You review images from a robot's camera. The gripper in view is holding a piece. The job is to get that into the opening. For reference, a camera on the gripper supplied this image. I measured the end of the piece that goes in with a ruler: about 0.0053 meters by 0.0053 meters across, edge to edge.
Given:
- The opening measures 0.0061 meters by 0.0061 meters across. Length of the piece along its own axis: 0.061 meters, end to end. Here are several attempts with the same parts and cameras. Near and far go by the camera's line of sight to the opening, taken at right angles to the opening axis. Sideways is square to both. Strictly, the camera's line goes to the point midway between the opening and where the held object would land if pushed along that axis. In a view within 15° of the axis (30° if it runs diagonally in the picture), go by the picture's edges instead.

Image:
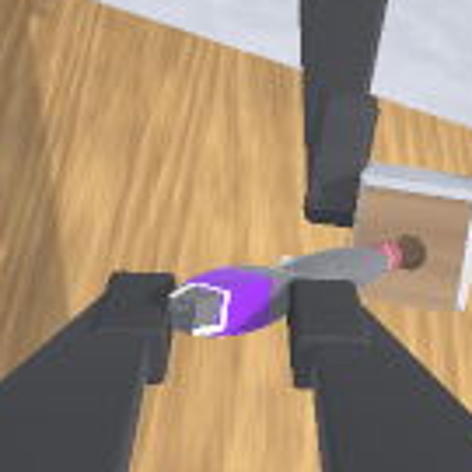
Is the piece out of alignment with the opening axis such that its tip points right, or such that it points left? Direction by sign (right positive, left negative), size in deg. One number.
20
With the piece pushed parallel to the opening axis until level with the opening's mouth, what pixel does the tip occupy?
[391, 250]

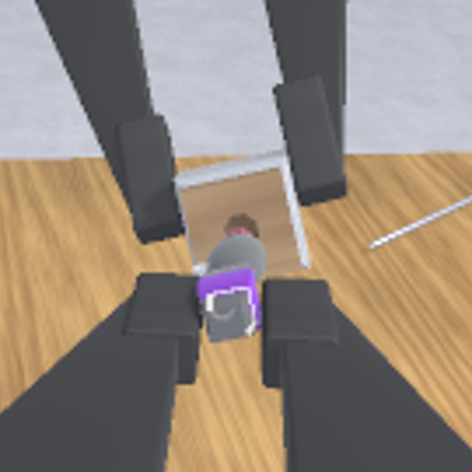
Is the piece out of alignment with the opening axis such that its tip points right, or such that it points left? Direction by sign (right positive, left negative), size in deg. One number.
0
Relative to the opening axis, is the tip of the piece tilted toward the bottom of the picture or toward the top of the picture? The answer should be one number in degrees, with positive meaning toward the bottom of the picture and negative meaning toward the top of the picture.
0
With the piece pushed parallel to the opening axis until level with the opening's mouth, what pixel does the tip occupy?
[240, 232]
